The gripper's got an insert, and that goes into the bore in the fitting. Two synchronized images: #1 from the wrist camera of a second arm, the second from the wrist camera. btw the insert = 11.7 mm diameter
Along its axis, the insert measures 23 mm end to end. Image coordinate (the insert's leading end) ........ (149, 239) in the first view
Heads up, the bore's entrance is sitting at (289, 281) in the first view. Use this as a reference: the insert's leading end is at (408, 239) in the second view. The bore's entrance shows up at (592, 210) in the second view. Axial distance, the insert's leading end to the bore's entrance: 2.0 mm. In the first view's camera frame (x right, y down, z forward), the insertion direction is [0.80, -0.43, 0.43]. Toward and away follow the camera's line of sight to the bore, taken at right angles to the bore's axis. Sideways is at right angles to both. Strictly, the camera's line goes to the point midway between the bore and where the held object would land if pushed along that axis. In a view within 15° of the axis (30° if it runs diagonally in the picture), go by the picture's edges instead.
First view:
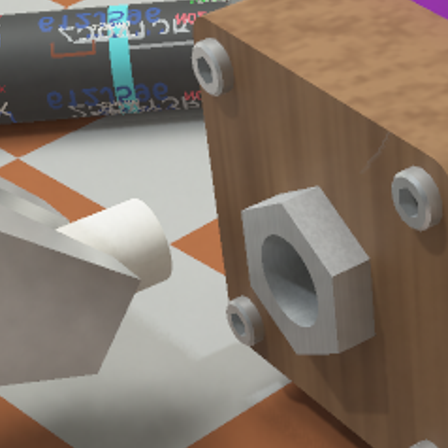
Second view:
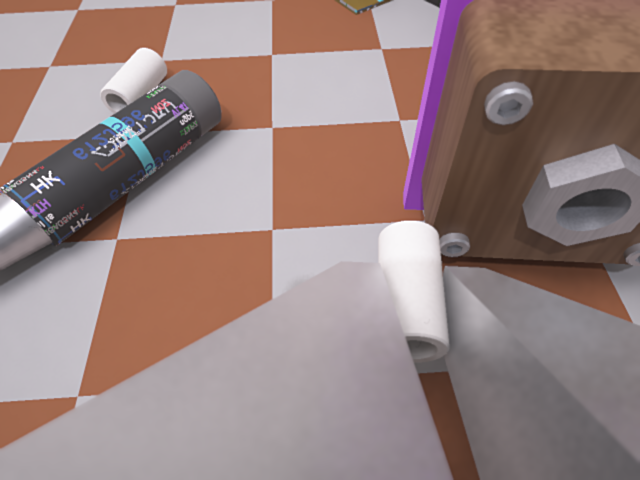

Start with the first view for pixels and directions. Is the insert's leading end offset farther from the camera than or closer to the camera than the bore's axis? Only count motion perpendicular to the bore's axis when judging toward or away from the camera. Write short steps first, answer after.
The first view: tip at (149, 239), bore at (289, 281)
The second view: tip at (408, 239), bore at (592, 210)
Let g be the gap along the axis, d the offset away from the first view's camera, and s the offset downward in the first view
s ≈ -11.9 mm
In the first view it looks 14.9 mm out along the axis: 0.9 g + 0.43 d + 0.01 s = 14.9
In the second view it looks -31.1 mm across the axis (right is positive): -1.0 d + 0.03 s = -31.1
Solving: g = 2.0 mm, d = 30.7 mm
Answer: Farther

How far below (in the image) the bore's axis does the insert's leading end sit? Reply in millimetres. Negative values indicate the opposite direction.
-11.9
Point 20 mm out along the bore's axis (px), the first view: (147, 346)
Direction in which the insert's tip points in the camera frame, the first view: [0.80, -0.41, 0.43]
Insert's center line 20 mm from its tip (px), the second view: (412, 333)
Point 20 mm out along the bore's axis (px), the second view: (629, 310)
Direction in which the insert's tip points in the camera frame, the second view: [0.08, -0.80, 0.59]
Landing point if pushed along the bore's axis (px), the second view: (408, 231)
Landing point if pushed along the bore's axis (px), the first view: (161, 234)
